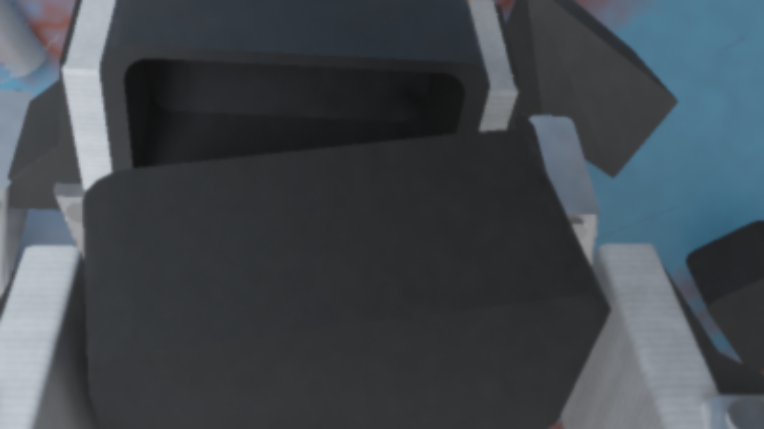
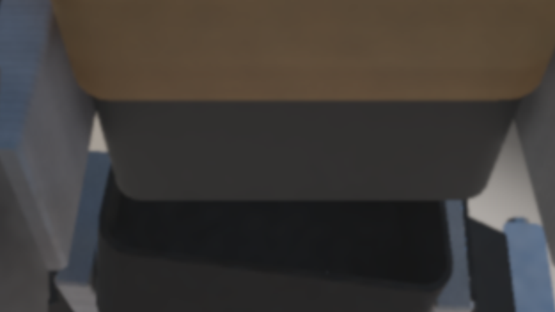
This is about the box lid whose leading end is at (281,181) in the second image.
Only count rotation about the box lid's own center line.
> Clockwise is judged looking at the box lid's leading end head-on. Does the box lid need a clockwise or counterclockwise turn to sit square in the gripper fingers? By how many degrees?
Clockwise, 1°
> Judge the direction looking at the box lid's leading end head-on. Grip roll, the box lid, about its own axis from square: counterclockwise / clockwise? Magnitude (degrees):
Counterclockwise, 1°
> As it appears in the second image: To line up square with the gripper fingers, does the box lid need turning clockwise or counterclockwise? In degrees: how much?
Clockwise, 1°
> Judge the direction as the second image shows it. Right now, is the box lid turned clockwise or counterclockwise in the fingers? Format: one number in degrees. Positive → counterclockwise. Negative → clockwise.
1
